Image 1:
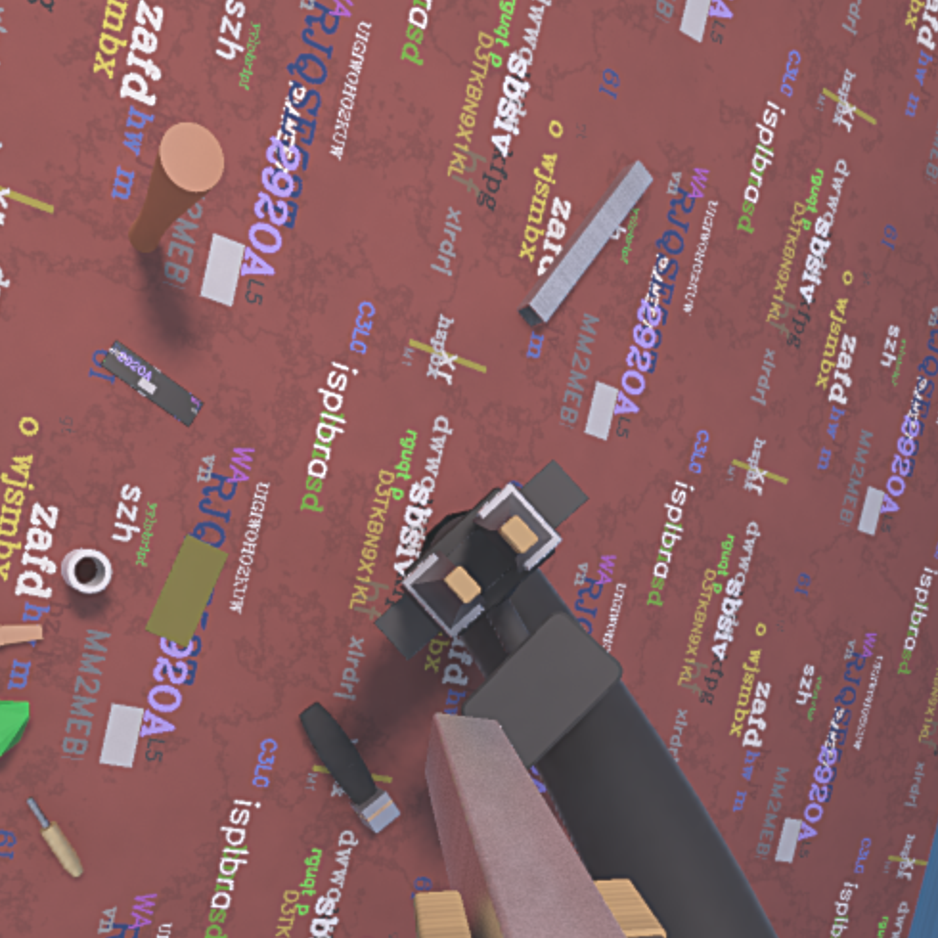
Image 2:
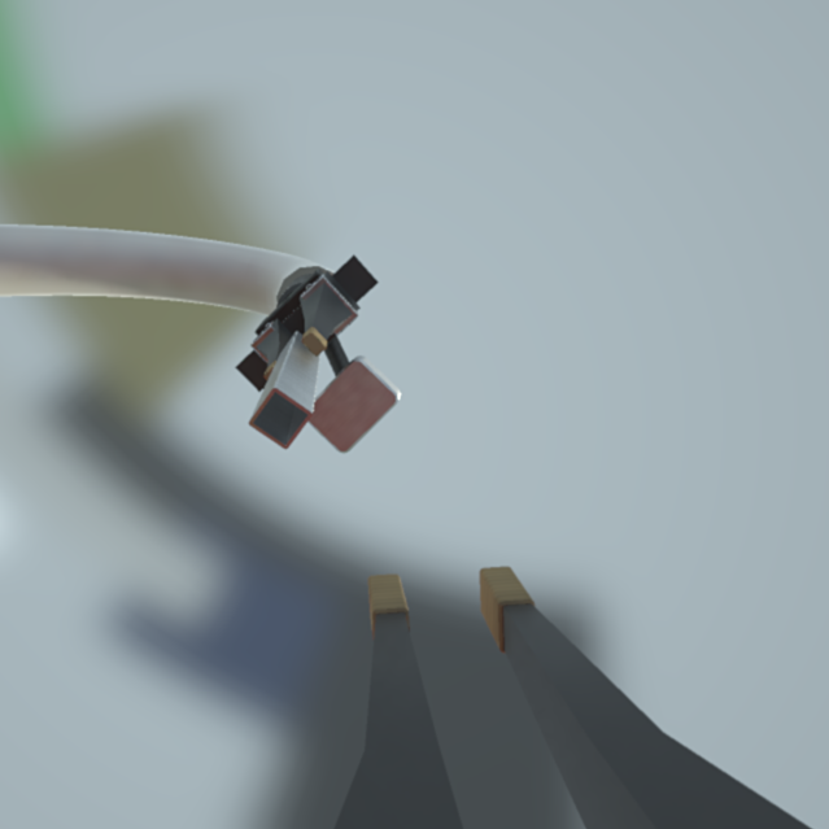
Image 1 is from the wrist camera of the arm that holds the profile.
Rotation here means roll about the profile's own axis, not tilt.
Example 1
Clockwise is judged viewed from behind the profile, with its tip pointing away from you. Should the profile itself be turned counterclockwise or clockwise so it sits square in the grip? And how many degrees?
Counterclockwise, 12°
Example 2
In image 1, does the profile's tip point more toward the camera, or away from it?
Away
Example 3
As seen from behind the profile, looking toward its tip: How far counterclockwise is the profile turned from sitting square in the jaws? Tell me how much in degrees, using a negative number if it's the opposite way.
-12
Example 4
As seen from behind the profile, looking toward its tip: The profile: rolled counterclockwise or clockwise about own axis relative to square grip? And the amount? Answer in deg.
Clockwise, 12°
